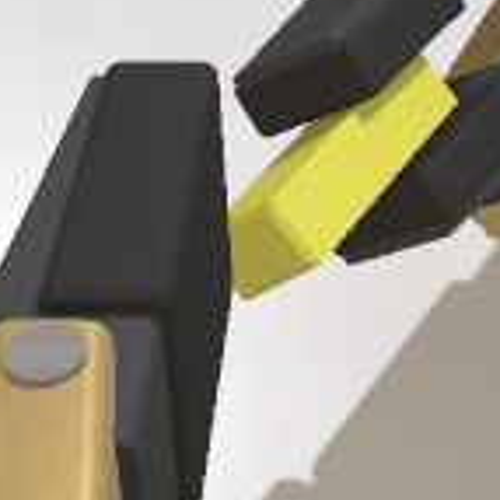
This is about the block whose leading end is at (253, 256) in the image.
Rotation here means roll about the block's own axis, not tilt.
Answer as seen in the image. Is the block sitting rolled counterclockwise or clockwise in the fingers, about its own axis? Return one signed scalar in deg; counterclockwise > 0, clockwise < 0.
6.8
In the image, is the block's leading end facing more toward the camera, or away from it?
toward
